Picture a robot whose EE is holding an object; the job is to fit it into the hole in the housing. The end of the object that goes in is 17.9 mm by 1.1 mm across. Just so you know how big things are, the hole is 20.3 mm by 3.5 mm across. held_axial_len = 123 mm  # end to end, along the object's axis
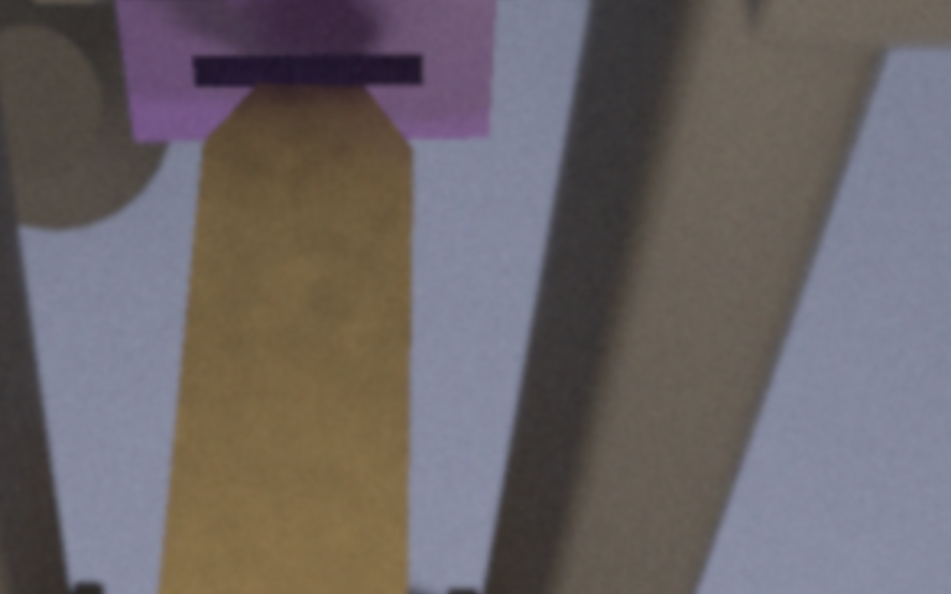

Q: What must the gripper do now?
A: Roll the object 3.4° anticlockwise, as seen from its back end. Then slide it straight in.
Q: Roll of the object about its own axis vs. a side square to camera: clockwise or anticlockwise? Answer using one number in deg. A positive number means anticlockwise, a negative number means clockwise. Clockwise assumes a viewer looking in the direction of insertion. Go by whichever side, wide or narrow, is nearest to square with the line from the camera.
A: 1.1
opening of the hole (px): (307, 70)
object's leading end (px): (311, 87)
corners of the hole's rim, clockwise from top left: (191, 55), (424, 52), (423, 85), (194, 88)
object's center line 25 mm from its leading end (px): (299, 295)
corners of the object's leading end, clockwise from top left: (257, 83), (365, 86), (365, 91), (257, 88)
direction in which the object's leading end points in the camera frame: [0.06, -0.84, 0.55]
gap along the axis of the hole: 3 mm
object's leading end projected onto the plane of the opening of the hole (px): (312, 67)
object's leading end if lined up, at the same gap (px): (306, 90)
